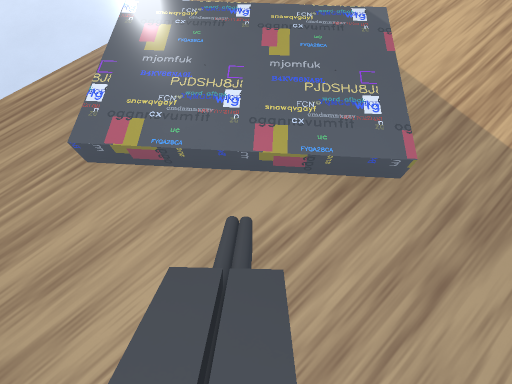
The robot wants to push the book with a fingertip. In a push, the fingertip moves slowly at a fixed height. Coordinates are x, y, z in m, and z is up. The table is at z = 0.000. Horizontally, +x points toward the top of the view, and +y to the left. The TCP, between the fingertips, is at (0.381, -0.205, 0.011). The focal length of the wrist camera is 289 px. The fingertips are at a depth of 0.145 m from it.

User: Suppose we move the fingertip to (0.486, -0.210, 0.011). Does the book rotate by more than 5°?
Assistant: No.

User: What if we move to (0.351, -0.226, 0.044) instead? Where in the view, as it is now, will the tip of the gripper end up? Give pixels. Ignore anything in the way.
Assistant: (290, 288)
